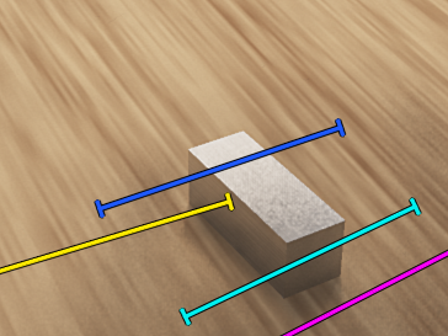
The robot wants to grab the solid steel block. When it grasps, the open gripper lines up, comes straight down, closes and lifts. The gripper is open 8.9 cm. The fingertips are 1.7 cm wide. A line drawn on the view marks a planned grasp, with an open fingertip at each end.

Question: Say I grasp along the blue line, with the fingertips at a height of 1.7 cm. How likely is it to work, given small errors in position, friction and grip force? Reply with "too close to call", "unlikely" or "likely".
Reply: likely
